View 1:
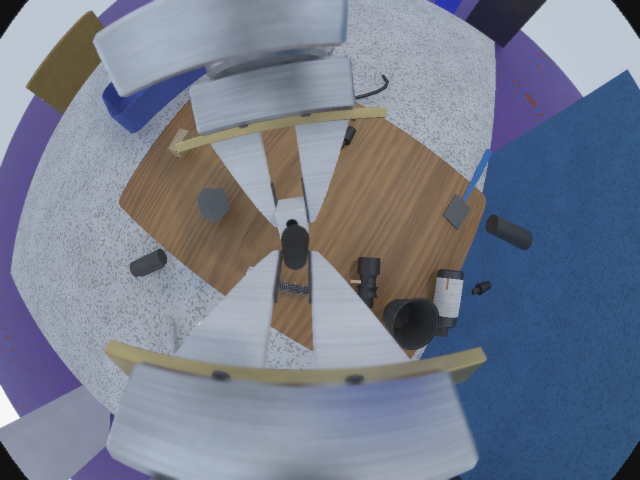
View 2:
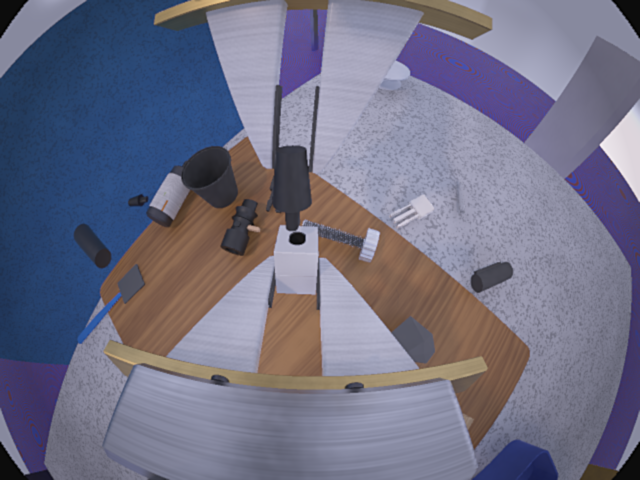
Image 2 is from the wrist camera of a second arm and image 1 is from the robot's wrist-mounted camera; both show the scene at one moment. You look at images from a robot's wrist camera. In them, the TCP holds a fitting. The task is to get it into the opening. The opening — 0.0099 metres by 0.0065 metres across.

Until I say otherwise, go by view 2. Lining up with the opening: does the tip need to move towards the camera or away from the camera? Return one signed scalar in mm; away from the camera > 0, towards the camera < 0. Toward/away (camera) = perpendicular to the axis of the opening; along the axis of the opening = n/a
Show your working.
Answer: View 2: tip at (293, 226), opening at (297, 238)
View 1: tip at (295, 230), opening at (292, 227)
Let g be the gap along the axis, d the offset away from view 2's camera, and s the offset to the right in view 2
s ≈ -1.9 mm
In view 2 it looks 5.0 mm out along the axis: 0.83 g + 0.55 d + 0.01 s = 5.0
In view 1 it looks 1.9 mm out along the axis: 0.44 g + 0.86 d + 0.27 s = 1.9
Solving: g = 6.3 mm, d = -0.4 mm
Answer: 0.4
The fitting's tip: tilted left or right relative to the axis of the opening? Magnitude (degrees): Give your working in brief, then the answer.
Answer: Tip at (293, 226)
30 mm back along its center line: (291, 155)
If it were straight, that would be at (294, 154)
The difference has a component of 2.8 px left
At about 2.8 px/mm, that's 2.8 / 2.8 = 1.0 mm
Its tail end leans asin(1.0 / 30) = 2° that way, so its tip points right
Answer: 2° right
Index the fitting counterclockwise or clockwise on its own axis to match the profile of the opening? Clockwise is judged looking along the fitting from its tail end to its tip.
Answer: counterclockwise
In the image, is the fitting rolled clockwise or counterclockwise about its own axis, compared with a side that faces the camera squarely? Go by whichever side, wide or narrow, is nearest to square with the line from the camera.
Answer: clockwise
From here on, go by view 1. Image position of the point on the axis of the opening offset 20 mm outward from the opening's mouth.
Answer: (291, 243)
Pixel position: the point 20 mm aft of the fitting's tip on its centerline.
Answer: (295, 246)
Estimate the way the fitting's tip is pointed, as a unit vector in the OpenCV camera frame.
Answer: [-0.09, -0.44, 0.89]
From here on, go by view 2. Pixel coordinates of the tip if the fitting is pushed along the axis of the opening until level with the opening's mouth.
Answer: (293, 238)
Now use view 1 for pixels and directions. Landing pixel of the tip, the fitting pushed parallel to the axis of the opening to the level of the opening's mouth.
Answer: (295, 225)
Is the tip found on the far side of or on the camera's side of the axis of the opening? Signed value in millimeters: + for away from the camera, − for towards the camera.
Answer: -1.0
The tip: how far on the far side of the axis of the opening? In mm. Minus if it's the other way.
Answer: -1.0
